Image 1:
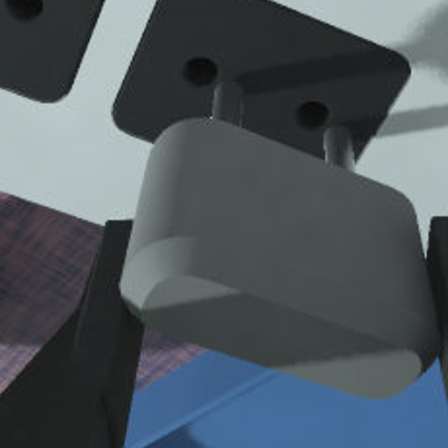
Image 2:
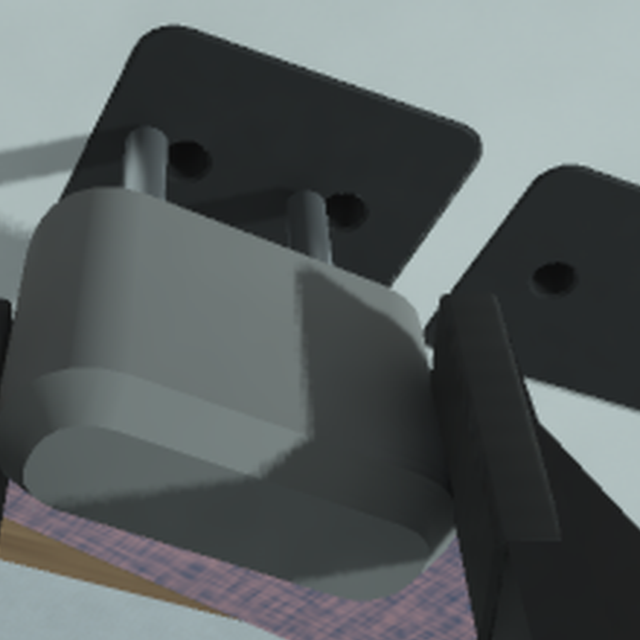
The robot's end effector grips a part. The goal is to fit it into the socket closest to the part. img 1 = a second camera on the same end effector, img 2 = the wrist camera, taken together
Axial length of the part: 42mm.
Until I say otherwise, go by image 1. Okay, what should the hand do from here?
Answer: Turn the part 3° counterclockwise, as seen from its tail end. Move the part 4.3 mm left and 2.6 mm towards the camera. Then slide it straight in.
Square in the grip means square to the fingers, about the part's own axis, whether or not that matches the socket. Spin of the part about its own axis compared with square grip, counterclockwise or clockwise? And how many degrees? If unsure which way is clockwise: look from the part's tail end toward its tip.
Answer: clockwise, 27°
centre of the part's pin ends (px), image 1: (284, 112)
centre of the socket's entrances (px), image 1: (258, 94)
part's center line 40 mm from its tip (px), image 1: (285, 325)
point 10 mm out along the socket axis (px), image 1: (254, 133)
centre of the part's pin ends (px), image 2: (227, 172)
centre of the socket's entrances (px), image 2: (264, 188)
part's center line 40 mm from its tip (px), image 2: (231, 494)
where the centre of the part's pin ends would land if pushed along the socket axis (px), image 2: (227, 168)
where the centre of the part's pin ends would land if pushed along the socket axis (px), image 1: (284, 110)
